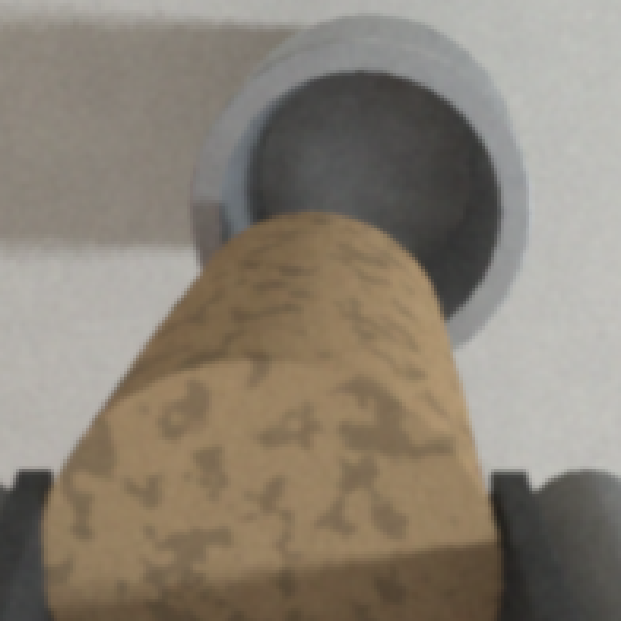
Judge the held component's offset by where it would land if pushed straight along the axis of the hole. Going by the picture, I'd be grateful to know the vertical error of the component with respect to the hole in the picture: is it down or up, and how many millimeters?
Down, 11.0 mm
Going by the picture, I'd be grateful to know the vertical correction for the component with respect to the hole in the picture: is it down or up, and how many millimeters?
Up, 11.0 mm
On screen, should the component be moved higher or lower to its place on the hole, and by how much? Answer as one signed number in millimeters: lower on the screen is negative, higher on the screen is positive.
+11.0 mm
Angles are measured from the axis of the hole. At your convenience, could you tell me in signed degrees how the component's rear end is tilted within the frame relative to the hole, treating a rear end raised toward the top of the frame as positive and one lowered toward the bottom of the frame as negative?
-8.5°
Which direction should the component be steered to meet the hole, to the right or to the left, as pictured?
It should be steered to the right.
